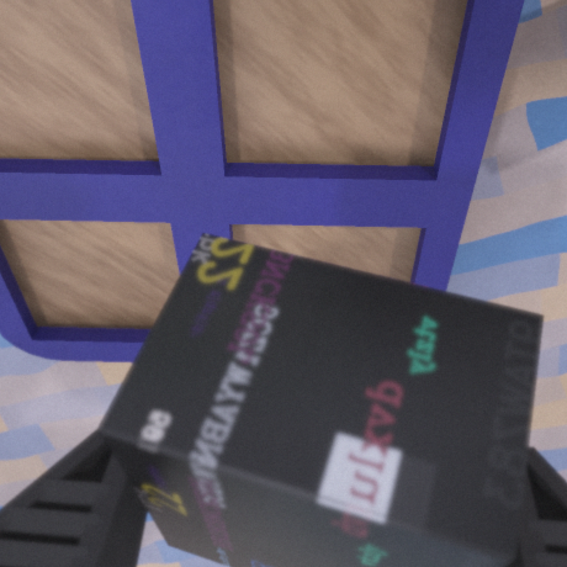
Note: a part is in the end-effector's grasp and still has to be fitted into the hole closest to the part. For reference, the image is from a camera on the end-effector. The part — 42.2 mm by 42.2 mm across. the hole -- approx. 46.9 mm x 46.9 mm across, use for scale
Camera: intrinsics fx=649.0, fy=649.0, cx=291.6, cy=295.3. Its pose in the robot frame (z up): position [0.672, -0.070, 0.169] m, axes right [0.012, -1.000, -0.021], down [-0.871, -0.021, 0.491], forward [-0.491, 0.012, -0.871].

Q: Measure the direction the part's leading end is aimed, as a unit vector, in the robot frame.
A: [0.40, -0.29, -0.87]
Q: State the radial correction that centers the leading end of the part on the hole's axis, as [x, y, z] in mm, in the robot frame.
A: [10.8, 2.0, 3.6]
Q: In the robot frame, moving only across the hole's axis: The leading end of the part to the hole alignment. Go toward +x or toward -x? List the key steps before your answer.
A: Move to the right ≈ -0.8 mm, along [0.09, -0.99, 0.03]
Move away from the viewer ≈ -11.5 mm, along [-0.94, -0.10, -0.32]
x: -0.8 × 0.09 + -11.5 × -0.94 = 10.7 mm
Answer: +x
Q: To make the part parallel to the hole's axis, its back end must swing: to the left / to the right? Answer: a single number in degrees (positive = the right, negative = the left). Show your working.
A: Leading end at (354, 358)
20 mm back along its center line: (315, 485)
If it were straight, that would be at (360, 486)
The difference has a component of 45.9 px to the left
At about 7.8 px/mm, that's 45.9 / 7.8 = 5.9 mm
Its back end leans asin(5.9 / 20) = 17° that way, so its leading end points to the right
Answer: 17
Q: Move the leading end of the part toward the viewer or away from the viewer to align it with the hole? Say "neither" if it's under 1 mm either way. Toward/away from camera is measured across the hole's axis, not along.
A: Toward
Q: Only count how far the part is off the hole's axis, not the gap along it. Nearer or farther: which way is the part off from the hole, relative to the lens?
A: Farther
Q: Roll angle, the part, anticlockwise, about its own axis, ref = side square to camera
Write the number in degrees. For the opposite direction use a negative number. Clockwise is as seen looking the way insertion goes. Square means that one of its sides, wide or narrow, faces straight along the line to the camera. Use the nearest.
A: 5
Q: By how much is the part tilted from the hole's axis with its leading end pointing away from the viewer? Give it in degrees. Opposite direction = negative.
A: -4
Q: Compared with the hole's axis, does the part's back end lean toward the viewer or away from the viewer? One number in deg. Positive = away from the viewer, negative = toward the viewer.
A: 4
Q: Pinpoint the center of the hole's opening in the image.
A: (336, 81)
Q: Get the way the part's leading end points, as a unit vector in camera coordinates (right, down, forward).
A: [0.31, -0.77, 0.56]
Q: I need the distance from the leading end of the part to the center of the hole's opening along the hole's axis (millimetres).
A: 58.3 mm
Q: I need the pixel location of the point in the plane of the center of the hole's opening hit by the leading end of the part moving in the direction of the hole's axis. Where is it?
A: (342, 132)
